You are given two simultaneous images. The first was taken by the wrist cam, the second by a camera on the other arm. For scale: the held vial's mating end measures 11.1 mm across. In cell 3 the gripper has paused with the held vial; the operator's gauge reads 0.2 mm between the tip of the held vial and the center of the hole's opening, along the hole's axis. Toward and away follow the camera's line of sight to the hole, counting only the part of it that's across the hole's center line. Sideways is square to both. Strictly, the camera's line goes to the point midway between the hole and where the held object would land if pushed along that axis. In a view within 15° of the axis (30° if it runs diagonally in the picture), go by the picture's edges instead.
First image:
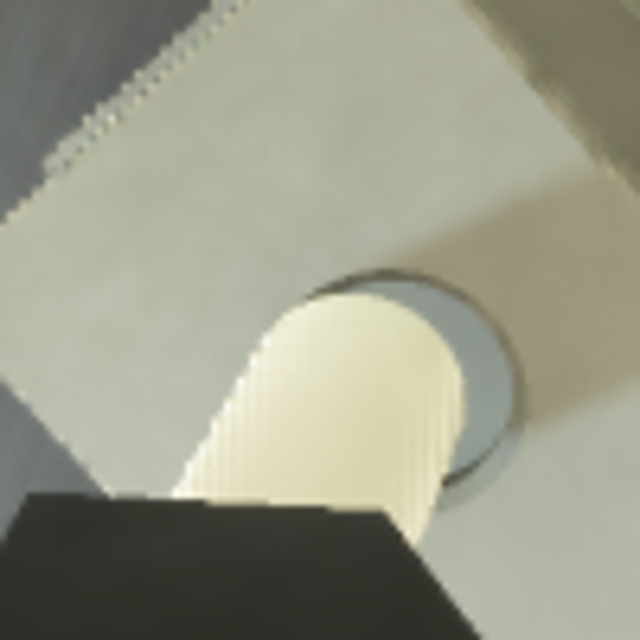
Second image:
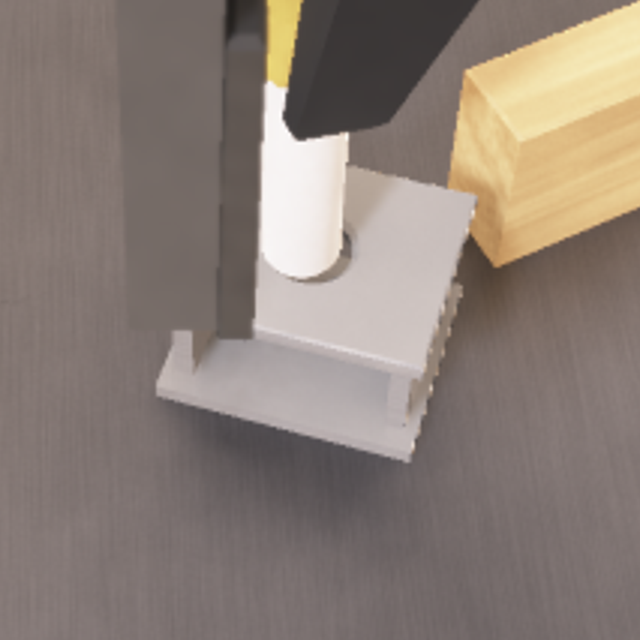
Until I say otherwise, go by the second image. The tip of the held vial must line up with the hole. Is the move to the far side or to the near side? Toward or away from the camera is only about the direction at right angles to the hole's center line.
Far side
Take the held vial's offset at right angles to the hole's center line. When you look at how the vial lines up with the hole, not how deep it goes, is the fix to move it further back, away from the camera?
Yes
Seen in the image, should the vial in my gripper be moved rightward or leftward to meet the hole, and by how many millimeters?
Rightward, 2 mm
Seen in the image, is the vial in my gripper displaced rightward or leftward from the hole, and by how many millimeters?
Leftward, 2 mm
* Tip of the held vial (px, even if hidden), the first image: (359, 391)
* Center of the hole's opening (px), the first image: (394, 396)
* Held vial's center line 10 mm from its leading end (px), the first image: (321, 470)
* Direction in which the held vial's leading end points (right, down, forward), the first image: [0.24, -0.47, 0.85]
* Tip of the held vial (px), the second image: (301, 249)
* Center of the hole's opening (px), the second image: (312, 245)
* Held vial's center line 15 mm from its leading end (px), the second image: (303, 182)
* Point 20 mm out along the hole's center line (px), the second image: (316, 154)
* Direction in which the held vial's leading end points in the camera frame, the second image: [0.05, 0.51, 0.86]
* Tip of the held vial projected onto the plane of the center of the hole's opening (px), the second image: (301, 249)
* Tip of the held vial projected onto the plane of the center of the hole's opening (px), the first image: (360, 390)
